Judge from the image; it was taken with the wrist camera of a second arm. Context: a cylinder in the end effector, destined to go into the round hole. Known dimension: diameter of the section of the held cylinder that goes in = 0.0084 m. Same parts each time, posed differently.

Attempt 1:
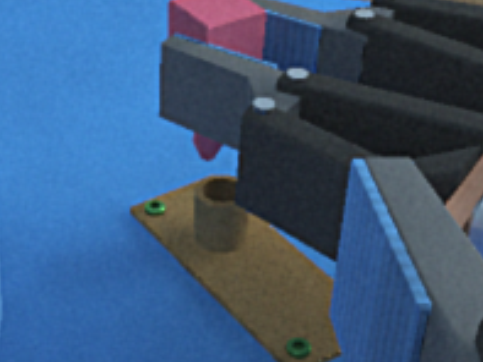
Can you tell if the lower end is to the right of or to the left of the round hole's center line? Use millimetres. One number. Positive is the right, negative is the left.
-4.2
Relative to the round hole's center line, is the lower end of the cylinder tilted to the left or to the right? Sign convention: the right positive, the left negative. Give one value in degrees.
-2
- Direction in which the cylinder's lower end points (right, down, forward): [0.02, 0.77, 0.64]

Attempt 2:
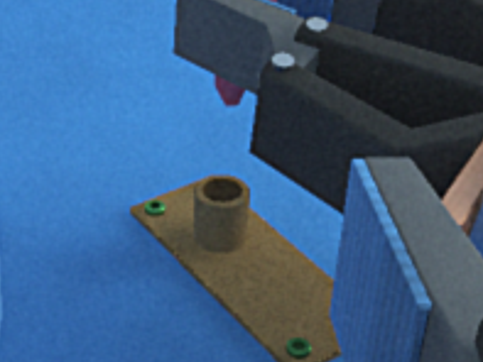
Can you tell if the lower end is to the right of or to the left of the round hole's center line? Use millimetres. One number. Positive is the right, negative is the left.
1.9
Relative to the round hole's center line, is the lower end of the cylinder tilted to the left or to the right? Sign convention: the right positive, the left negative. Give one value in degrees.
4
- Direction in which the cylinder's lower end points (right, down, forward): [0.10, 0.87, 0.49]

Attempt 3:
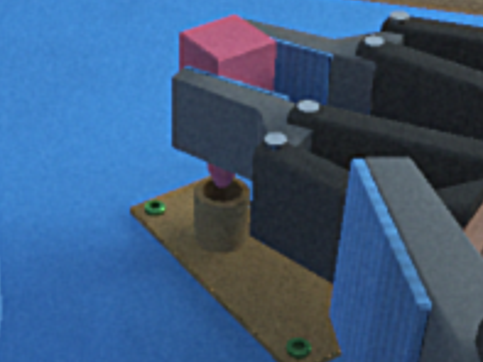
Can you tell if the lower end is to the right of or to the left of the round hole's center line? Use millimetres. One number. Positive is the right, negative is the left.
0.0
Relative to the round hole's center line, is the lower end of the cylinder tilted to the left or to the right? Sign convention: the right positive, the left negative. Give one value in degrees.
0
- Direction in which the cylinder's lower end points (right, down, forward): [0.06, 0.77, 0.64]

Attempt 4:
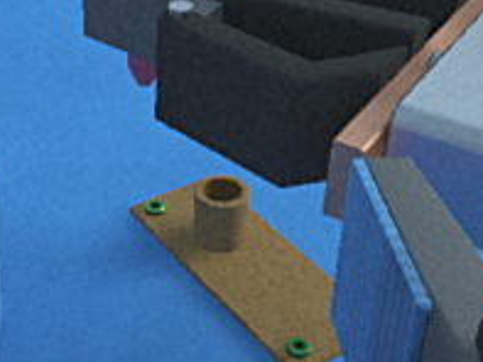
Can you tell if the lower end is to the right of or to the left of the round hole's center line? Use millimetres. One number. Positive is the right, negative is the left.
-20.5
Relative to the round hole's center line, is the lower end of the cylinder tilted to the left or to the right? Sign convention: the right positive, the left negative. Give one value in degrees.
0
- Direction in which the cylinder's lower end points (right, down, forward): [0.06, 0.77, 0.64]

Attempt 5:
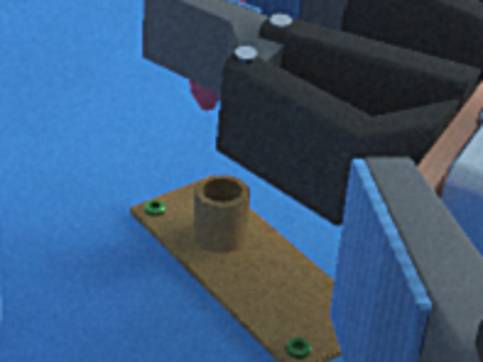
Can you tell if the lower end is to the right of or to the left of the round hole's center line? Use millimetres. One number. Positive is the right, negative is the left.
-4.2
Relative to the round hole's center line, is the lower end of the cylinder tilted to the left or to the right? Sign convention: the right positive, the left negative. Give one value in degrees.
7
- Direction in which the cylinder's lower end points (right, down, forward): [0.16, 0.88, 0.45]

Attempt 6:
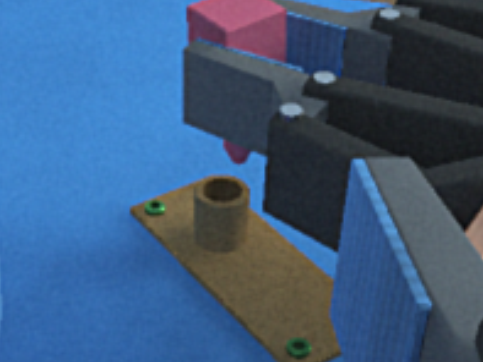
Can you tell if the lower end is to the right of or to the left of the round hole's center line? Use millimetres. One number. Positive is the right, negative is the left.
4.3
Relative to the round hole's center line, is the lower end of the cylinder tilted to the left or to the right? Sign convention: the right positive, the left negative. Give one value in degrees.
3
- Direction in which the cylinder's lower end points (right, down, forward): [0.11, 0.77, 0.63]

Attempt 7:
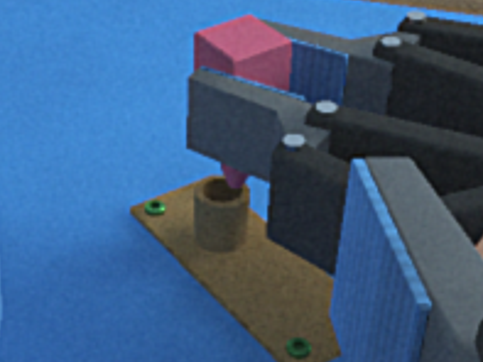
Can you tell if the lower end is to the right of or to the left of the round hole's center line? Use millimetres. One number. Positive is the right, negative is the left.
3.8
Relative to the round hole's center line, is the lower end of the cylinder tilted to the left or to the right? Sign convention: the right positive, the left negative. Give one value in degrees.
0
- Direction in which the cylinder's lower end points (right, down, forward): [0.06, 0.77, 0.64]

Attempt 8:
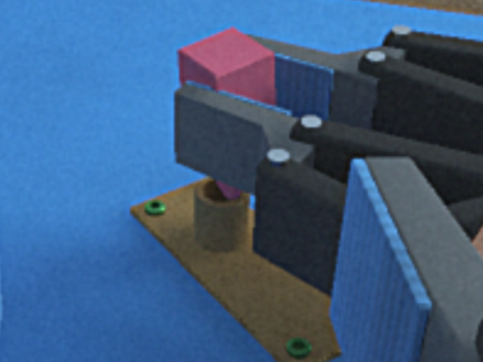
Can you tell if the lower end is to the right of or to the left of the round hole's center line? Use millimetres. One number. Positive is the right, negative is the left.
2.8
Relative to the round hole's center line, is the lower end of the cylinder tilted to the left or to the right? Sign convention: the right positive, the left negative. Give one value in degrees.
4
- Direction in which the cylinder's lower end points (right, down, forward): [0.13, 0.76, 0.64]
